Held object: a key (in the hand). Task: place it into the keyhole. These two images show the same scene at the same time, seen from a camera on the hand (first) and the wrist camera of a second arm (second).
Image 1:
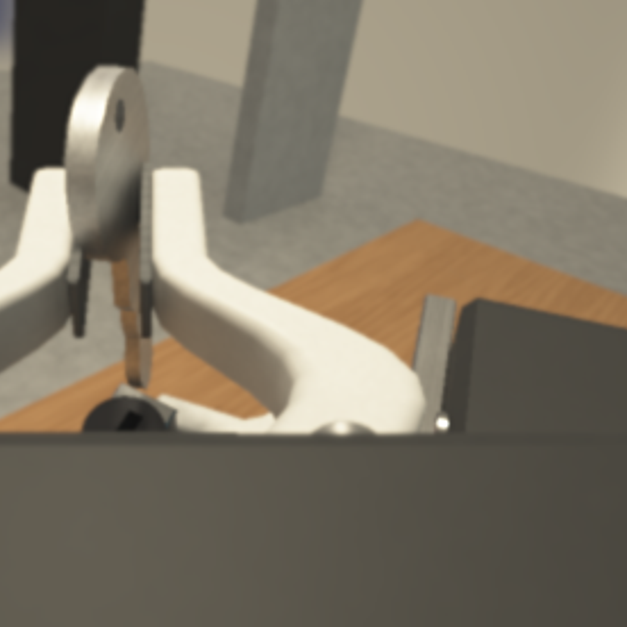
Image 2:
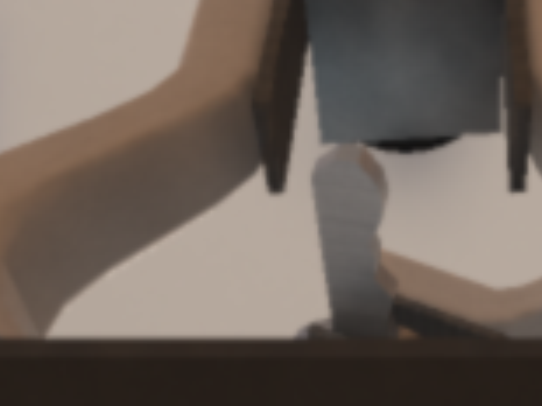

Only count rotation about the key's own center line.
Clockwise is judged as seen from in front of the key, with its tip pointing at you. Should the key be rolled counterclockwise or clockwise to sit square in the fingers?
clockwise
